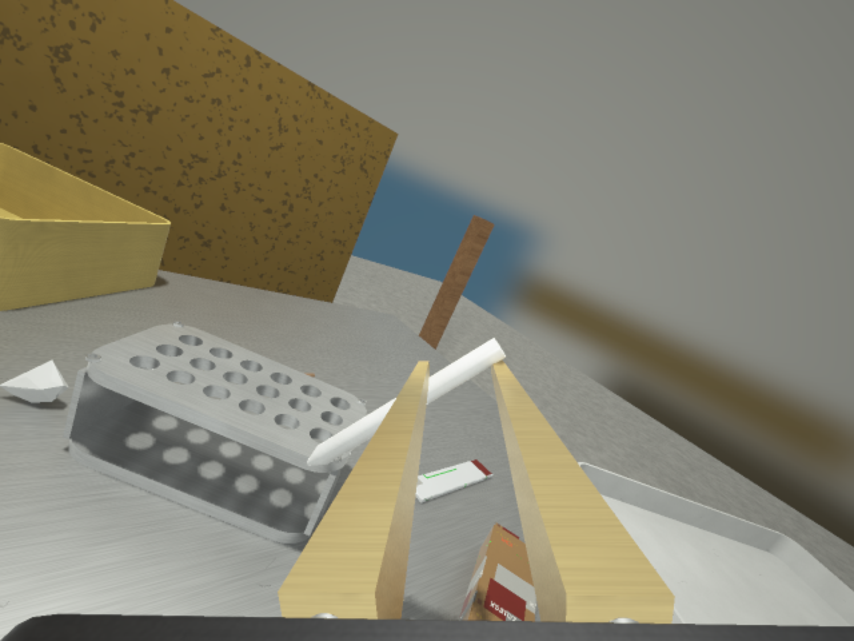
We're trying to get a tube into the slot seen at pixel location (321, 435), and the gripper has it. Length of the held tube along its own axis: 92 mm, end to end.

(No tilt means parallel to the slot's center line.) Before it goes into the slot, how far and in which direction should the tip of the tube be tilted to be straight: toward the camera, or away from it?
2° toward the camera
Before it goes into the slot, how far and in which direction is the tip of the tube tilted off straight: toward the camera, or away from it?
2° away from the camera
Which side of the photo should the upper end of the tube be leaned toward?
The left.
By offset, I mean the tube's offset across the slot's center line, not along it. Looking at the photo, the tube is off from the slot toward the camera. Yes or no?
Yes
